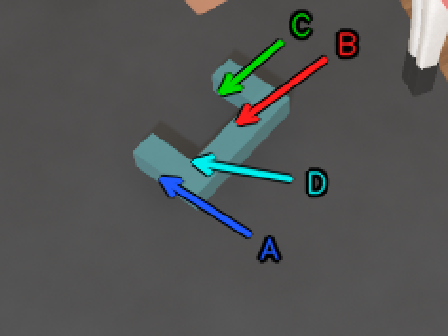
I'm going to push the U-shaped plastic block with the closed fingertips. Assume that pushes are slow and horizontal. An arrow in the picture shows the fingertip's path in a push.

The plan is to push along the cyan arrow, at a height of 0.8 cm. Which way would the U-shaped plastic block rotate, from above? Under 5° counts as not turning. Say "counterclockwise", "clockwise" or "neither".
clockwise
